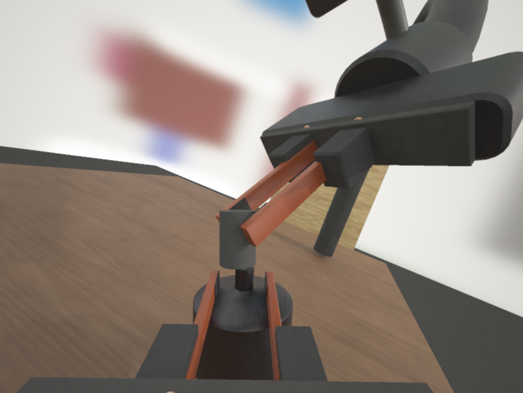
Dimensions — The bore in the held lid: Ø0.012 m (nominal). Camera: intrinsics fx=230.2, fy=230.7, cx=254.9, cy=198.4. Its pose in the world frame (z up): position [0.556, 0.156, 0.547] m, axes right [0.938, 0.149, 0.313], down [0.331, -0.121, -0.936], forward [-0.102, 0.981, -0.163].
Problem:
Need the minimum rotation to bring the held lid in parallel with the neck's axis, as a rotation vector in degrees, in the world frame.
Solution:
[6, 3, 2]
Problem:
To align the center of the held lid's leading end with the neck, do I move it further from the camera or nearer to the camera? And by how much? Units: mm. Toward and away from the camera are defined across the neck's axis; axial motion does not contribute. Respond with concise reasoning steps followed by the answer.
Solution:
Leading end at (237, 264), neck at (244, 265)
Gap along the axis ≈ 16.0 mm
Pushed straight on, it lands at (236, 297)
Its miss has a component of 31.3 px nearer to the camera
Scale that way ≈ 0.9 px/mm
Offset = 31.3 / 0.9 = 34.8 mm
So: Further, 34.8 mm
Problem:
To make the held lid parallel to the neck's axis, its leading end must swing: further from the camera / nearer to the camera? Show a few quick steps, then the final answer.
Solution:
If it were straight, the held lid would be seen about 67° from end-on
It's seen about 74° from end-on
Its tail end leans 74 - 67 = 7° further from the camera, so its leading end points nearer to the camera
So: Further
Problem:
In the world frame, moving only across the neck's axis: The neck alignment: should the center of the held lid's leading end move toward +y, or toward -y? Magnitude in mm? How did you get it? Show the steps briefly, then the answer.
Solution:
Move to the right ≈ 3.7 mm, along [0.94, 0.19, 0.27]
Move further from the camera ≈ 34.7 mm, along [-0.18, 0.98, -0.05]
y: 3.7 × 0.19 + 34.7 × 0.98 = 34.7 mm
So: +y, 34.7 mm
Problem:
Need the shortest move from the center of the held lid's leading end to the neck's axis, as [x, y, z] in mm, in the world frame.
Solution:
[-2.9, 34.7, -0.8]
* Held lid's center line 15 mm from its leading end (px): (237, 230)
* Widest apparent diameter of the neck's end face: 19 px
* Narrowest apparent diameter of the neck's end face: 8 px
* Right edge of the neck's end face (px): (254, 266)
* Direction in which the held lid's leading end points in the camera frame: [0.00, 1.00, 0.01]
